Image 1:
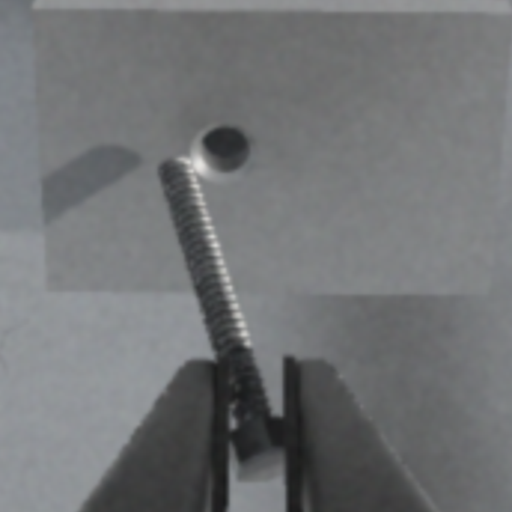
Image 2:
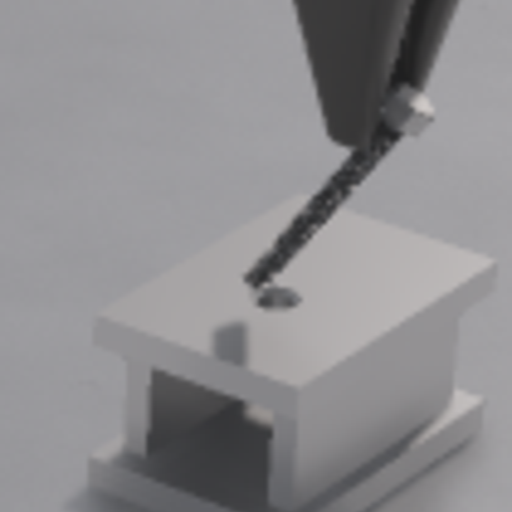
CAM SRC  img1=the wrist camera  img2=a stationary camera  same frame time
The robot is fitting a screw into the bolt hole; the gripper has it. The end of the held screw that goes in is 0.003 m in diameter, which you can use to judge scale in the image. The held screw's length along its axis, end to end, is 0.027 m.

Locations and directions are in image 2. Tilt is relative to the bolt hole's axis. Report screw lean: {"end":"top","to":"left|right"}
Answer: {"end":"top","to":"right"}

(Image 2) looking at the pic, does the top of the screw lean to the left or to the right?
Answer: right

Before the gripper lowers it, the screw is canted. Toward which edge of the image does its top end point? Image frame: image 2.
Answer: Right

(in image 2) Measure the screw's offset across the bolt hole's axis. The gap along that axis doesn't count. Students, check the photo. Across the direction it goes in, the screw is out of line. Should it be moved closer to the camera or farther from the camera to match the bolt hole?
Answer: Farther

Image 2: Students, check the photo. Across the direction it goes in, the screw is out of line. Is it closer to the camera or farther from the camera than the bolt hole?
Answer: Closer

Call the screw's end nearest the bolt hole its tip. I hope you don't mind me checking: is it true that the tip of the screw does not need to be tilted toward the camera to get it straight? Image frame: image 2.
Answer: No

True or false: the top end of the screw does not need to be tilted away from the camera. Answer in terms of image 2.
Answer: False

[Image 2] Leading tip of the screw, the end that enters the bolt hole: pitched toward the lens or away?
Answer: Away

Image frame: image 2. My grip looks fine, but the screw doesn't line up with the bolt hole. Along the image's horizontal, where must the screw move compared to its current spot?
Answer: To the right of it.

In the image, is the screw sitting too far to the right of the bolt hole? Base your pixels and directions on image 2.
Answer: No

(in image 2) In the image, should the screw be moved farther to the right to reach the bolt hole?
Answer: Yes
